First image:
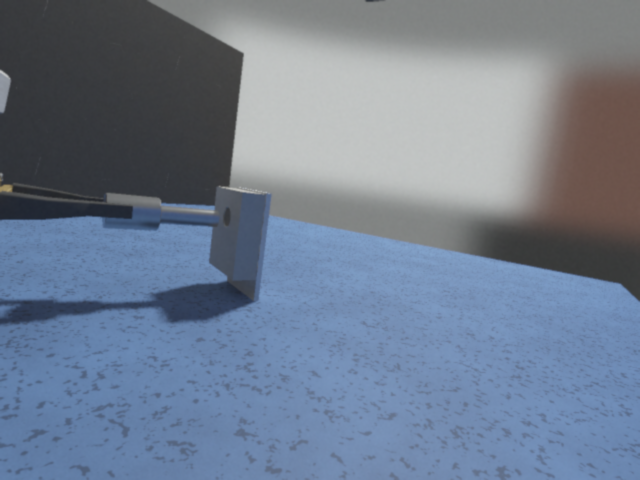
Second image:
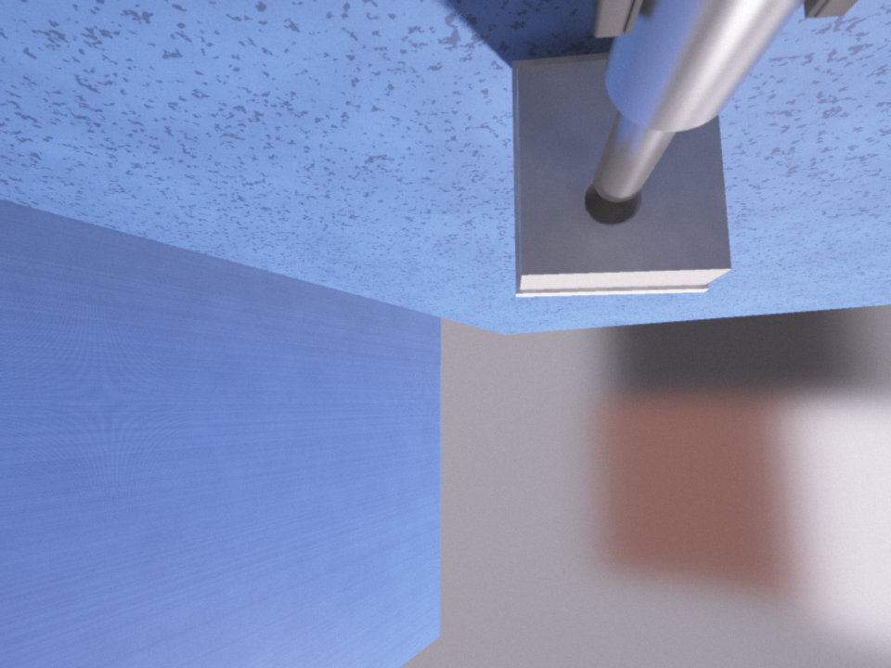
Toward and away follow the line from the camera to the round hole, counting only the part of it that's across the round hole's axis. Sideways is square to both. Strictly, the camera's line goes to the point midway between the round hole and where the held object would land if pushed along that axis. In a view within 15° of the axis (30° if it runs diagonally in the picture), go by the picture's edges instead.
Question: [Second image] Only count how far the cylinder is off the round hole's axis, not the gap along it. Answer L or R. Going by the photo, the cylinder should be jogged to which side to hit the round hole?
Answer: R
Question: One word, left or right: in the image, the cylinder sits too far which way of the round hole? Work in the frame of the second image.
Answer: left
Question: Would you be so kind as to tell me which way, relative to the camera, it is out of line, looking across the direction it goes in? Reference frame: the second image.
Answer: Away from the camera
